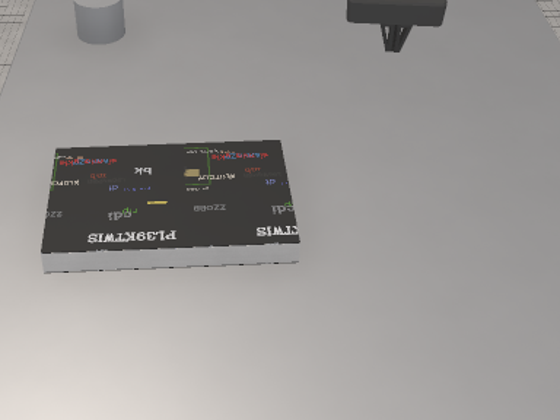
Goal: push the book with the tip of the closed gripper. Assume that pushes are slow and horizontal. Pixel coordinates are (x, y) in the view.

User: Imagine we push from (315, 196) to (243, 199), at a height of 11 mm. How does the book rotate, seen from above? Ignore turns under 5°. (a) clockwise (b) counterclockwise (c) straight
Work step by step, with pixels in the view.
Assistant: In the view, it goes mostly left.
The center of mass is at (170, 202).
The push's line passes through the center of mass.
Pushing left, through the center of mass, slides it with almost no turn.
Answer: c
